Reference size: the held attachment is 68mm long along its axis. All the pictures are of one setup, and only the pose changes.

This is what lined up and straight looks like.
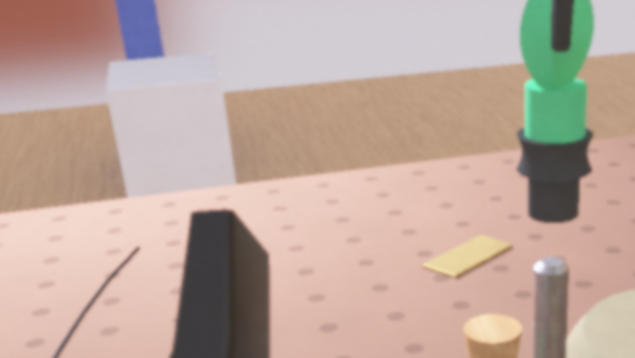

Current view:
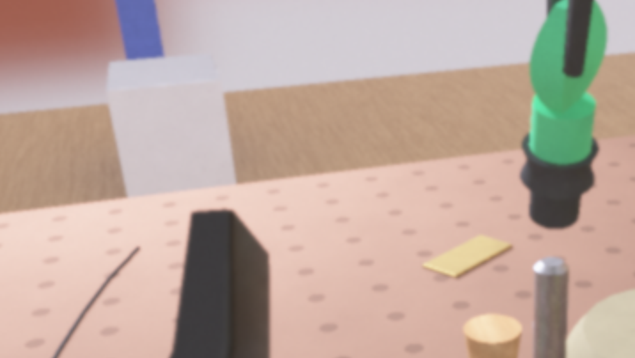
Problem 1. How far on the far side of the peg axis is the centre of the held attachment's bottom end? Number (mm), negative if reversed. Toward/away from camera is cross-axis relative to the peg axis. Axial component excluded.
+4

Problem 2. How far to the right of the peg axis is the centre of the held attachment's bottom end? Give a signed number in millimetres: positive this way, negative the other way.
0

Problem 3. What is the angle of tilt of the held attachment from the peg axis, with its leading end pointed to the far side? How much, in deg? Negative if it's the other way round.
+17
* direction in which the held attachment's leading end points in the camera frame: [0.00, 0.72, 0.69]

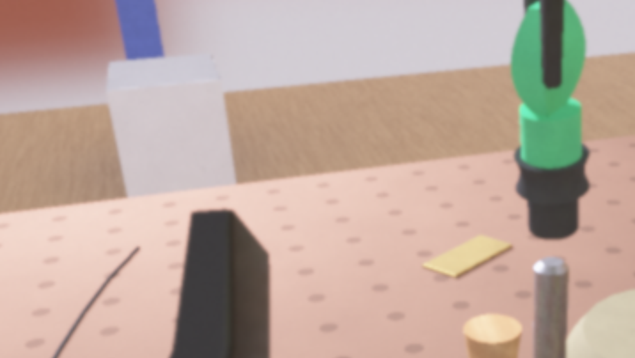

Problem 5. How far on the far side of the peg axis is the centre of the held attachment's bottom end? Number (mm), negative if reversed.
+3

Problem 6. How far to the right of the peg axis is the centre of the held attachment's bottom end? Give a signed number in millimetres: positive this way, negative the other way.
0

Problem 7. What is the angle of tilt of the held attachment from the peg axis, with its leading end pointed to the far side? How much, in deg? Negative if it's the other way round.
+9
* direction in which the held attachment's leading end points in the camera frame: [0.08, 0.81, 0.58]

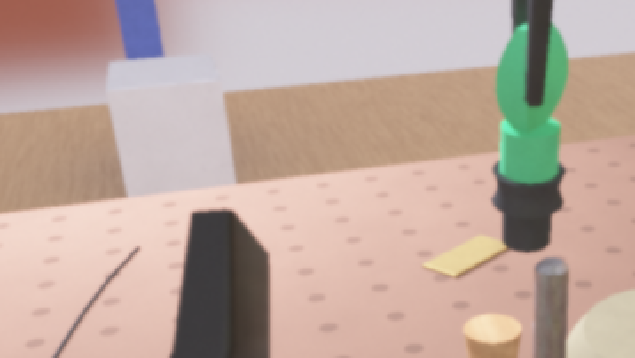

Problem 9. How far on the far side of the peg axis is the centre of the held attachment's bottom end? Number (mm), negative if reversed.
+9

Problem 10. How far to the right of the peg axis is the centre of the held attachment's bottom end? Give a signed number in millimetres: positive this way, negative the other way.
-8

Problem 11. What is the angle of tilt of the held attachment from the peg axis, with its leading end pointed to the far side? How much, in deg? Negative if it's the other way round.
+7
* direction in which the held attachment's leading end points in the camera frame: [0.01, 0.82, 0.57]

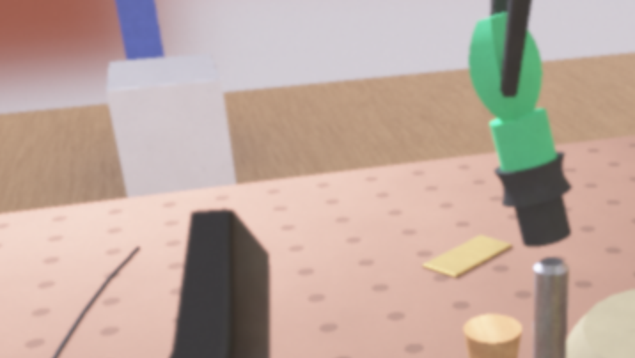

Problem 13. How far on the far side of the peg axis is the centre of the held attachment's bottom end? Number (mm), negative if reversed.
+7

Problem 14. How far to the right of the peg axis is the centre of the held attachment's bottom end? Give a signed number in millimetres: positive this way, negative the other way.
-2

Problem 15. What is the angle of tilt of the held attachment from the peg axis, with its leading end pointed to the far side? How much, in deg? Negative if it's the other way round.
-7
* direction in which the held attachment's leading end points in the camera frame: [0.25, 0.92, 0.31]

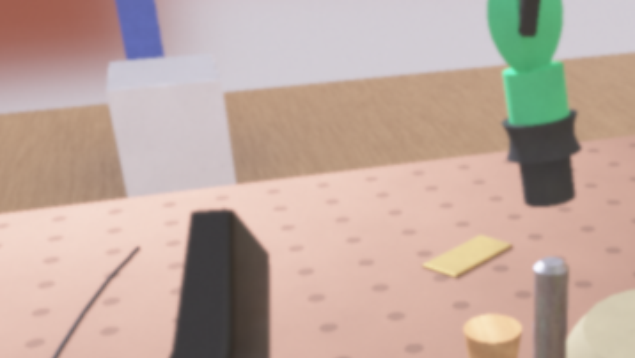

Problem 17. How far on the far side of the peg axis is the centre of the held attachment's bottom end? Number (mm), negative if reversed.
+1

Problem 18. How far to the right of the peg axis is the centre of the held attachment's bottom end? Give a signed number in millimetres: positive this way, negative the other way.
-1

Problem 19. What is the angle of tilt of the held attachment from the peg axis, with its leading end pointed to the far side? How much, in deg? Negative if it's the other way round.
-4
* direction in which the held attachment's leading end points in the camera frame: [0.16, 0.91, 0.37]

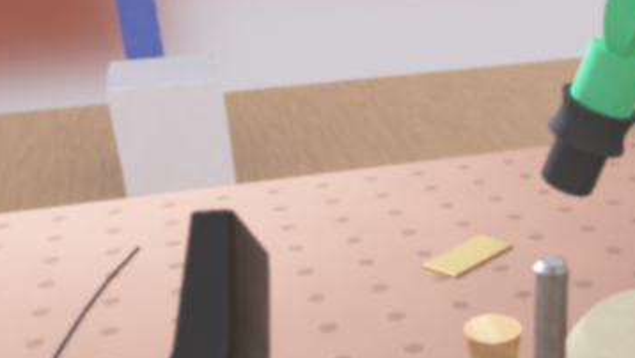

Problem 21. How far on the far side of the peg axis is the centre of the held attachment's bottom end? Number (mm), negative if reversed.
-14

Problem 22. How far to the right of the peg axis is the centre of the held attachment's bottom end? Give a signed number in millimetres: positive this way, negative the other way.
+3

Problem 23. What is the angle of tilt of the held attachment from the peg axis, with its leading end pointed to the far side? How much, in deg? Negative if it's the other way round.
+4
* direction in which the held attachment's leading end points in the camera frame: [-0.32, 0.79, 0.52]

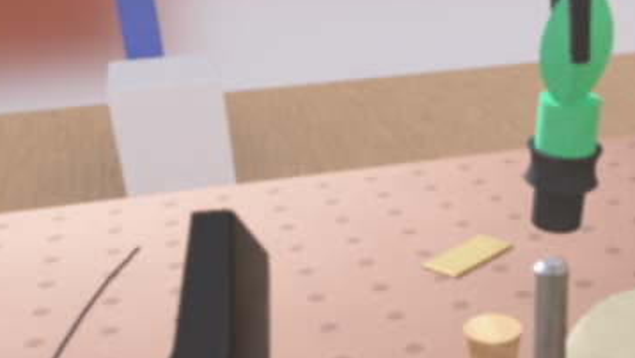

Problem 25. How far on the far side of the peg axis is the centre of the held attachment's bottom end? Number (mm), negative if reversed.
+2

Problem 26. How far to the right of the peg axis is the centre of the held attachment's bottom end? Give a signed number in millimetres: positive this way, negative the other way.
+1

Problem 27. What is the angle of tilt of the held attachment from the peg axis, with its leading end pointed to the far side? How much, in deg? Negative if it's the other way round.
+4
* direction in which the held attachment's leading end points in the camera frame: [-0.05, 0.85, 0.52]
